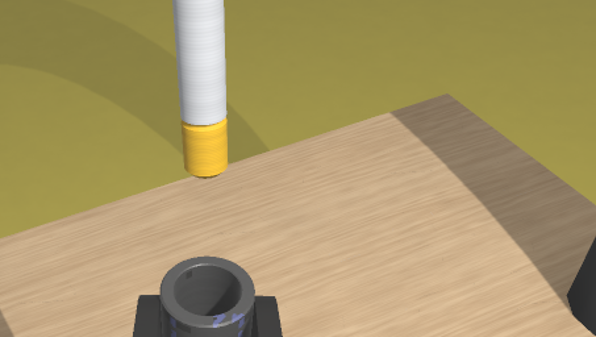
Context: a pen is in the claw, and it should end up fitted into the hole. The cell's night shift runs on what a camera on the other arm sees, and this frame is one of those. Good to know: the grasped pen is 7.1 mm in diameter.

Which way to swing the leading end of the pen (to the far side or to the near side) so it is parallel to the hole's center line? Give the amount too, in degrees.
9° to the far side
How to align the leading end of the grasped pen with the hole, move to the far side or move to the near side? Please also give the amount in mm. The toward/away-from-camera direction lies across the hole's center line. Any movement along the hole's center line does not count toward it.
0 mm
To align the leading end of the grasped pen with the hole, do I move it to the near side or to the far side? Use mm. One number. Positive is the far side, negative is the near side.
0
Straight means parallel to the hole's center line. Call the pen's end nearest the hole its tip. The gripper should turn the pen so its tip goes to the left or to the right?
So the tip goes to the left.
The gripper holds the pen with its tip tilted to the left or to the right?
The tip is tilted to the right.
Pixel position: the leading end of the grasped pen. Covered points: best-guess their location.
(206, 170)
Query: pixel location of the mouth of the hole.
(207, 289)
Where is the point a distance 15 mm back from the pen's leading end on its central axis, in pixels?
(202, 82)
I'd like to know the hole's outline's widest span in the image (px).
68
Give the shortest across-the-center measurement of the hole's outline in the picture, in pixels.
51
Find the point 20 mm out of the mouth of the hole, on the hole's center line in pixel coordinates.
(208, 212)
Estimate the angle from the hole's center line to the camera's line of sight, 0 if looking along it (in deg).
41
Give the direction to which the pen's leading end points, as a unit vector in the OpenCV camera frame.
[0.06, 0.78, 0.63]
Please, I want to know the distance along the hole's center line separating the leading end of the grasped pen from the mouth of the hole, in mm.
29
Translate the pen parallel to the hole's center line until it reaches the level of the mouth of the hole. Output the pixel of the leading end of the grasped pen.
(204, 287)
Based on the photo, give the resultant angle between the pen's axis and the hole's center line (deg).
10
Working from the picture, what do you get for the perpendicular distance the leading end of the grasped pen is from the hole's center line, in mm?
1
